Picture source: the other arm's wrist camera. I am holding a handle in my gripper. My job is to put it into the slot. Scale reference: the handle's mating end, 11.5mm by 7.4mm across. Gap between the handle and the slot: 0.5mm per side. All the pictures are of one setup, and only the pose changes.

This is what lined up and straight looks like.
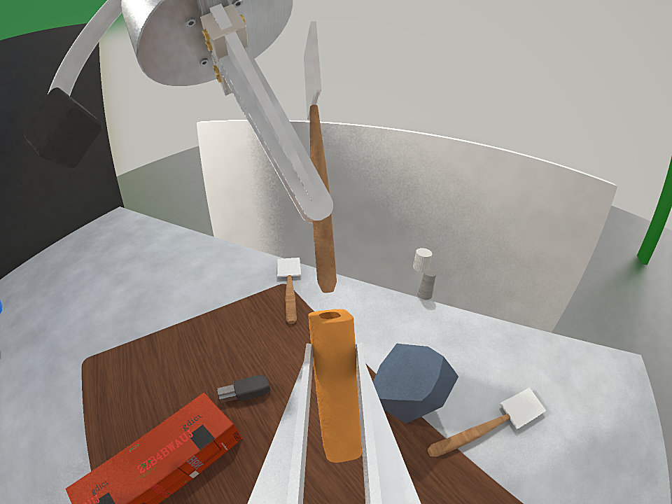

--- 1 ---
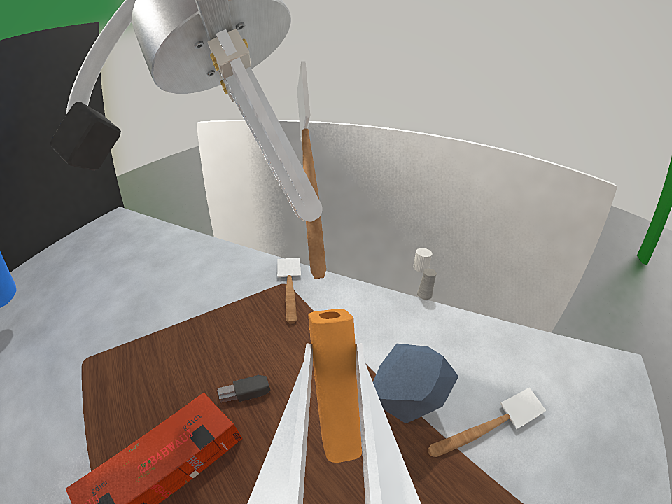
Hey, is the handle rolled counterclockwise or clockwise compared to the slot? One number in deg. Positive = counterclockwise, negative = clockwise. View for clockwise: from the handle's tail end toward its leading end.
0

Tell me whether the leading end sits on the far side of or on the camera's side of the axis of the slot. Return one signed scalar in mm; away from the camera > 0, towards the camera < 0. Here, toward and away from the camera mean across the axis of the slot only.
+23

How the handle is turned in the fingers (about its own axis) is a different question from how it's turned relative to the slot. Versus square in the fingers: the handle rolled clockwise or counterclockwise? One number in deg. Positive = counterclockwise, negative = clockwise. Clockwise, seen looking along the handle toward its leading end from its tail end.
0

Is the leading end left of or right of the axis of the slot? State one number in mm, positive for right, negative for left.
-3

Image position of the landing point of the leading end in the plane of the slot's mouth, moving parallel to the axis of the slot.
(321, 304)

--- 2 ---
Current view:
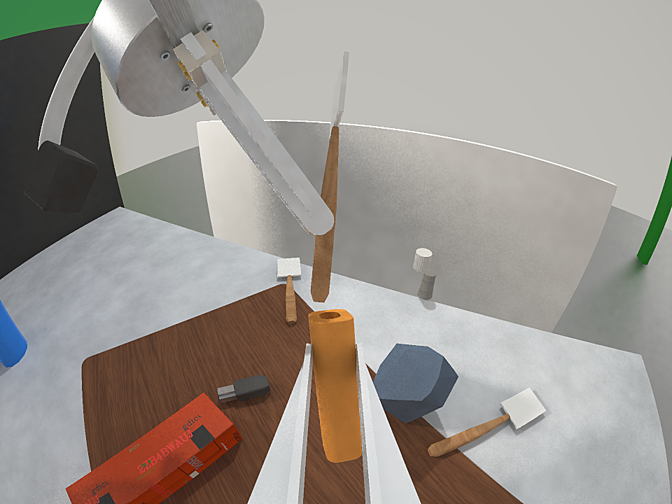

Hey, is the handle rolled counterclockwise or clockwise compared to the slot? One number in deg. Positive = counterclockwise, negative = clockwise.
-2

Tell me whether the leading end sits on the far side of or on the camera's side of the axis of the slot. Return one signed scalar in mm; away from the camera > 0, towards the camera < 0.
0

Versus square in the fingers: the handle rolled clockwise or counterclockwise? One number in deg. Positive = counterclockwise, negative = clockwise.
-1

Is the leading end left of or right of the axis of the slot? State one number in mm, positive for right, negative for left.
-4

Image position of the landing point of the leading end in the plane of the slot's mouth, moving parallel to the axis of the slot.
(320, 316)

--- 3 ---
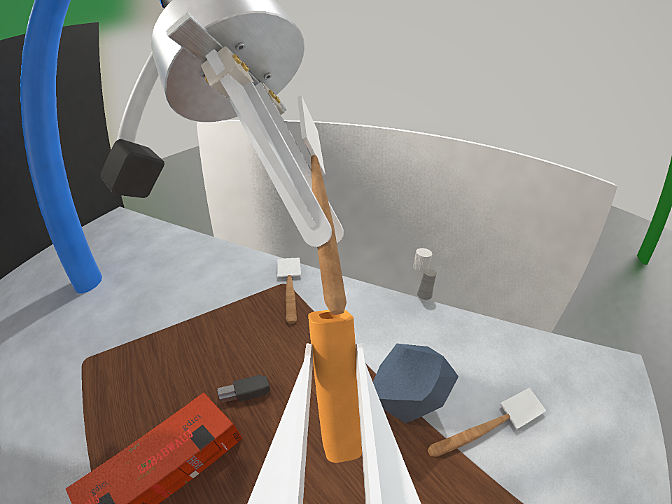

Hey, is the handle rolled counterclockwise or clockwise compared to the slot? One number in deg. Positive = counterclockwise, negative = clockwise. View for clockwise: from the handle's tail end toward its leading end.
-24

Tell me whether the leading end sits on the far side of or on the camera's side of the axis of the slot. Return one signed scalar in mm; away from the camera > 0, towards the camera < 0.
-12

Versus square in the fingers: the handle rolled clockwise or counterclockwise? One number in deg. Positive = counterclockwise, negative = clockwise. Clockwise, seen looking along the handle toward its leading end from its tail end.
+3

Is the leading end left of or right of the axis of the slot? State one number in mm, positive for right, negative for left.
+3

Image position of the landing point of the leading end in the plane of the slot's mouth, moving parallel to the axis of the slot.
(338, 322)

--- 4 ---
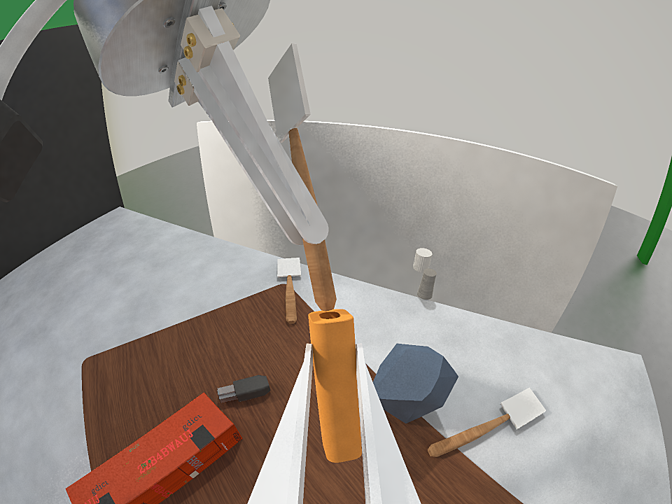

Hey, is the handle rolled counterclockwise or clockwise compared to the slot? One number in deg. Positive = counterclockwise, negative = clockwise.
+21

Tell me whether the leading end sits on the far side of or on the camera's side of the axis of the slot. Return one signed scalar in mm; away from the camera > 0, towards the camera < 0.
+4

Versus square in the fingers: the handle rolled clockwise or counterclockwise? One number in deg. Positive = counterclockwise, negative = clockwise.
0

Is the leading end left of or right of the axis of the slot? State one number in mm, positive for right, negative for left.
-1

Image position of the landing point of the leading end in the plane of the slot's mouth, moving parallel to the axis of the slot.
(327, 313)

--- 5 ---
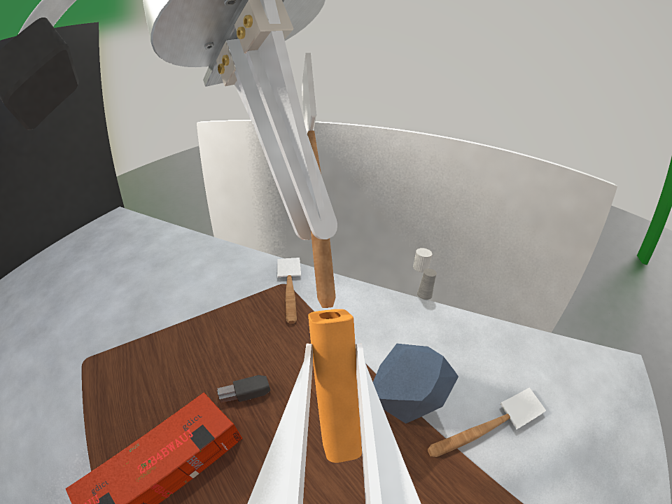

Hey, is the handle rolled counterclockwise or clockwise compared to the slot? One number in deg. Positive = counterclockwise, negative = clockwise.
-1

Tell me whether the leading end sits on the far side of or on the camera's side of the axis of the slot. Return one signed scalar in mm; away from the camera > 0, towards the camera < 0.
+2

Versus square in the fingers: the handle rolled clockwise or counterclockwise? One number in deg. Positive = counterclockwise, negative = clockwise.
-25

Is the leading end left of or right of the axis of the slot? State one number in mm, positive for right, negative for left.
-1

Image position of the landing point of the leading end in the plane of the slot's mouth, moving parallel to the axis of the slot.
(328, 314)

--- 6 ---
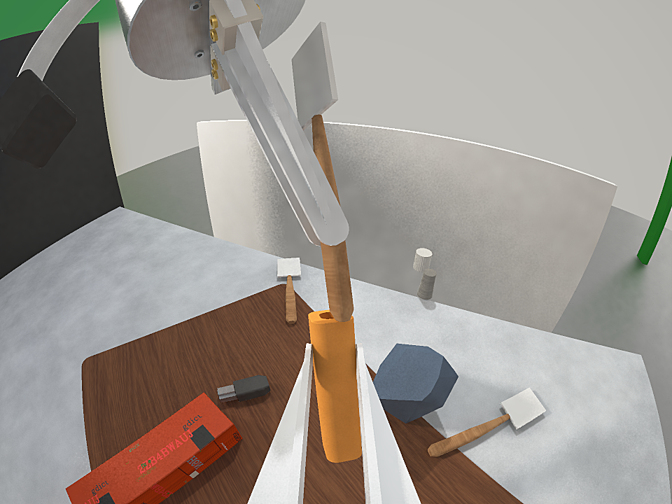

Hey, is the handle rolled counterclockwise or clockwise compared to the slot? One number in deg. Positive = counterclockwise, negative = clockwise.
+19

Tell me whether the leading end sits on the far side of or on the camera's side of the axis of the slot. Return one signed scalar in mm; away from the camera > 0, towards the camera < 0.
-10

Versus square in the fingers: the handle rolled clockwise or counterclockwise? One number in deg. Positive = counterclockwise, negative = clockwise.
+11

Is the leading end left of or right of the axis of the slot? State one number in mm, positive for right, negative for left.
+5

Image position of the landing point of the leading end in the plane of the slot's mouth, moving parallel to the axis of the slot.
(342, 320)

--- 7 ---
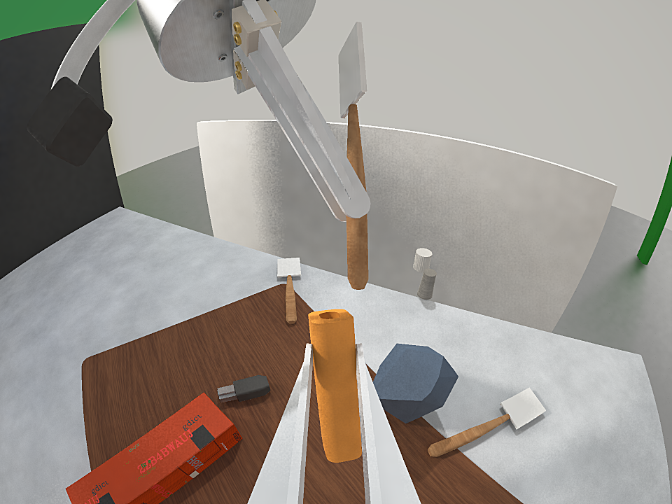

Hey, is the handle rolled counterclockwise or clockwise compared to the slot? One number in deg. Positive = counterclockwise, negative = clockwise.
+4

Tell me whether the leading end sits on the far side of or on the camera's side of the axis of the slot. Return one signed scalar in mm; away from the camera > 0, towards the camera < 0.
+2

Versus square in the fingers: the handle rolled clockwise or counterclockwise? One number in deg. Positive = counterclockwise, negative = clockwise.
0

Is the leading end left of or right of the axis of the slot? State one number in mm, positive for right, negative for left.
+13

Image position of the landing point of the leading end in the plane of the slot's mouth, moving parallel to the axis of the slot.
(359, 311)
